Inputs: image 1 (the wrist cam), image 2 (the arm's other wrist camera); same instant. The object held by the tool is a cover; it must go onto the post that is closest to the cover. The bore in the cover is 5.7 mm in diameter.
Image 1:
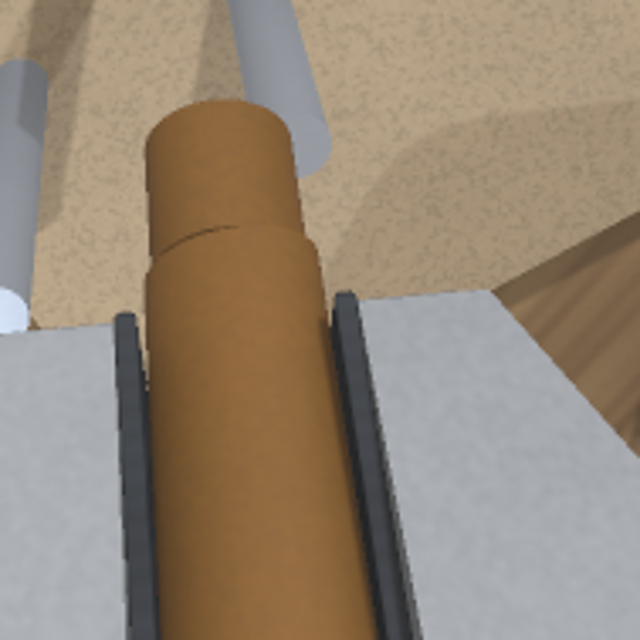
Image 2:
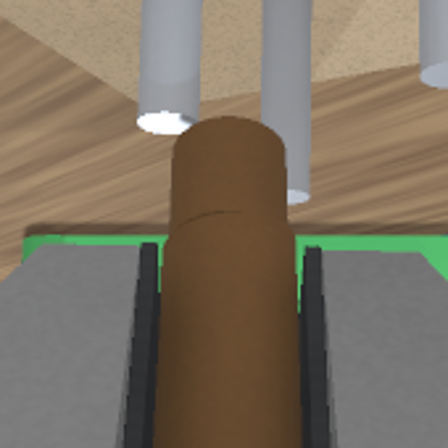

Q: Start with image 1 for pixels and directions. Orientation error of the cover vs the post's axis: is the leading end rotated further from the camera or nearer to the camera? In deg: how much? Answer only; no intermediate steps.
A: 22° nearer
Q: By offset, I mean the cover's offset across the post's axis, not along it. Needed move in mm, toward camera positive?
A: -2.4 mm
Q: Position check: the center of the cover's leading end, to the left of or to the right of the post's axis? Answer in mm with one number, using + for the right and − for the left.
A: -5.2
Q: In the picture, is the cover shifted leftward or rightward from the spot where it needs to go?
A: It's shifted leftward.
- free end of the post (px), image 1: (293, 146)
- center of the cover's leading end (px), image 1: (217, 143)
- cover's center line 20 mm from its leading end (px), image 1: (244, 412)
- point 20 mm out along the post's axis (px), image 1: (335, 319)
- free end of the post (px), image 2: (168, 123)
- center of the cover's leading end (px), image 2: (229, 153)
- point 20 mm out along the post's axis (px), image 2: (161, 349)
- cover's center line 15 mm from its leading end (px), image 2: (228, 293)
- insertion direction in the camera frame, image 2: [0.02, -0.99, 0.16]
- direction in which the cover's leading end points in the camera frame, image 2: [0.00, -0.85, 0.52]
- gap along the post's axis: 1.9 mm
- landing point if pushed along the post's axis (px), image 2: (229, 132)
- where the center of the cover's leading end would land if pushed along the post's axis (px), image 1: (215, 130)
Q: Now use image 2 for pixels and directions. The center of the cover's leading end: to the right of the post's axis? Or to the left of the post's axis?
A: right
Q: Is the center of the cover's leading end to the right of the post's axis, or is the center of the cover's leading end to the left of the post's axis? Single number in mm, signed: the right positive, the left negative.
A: 5.4
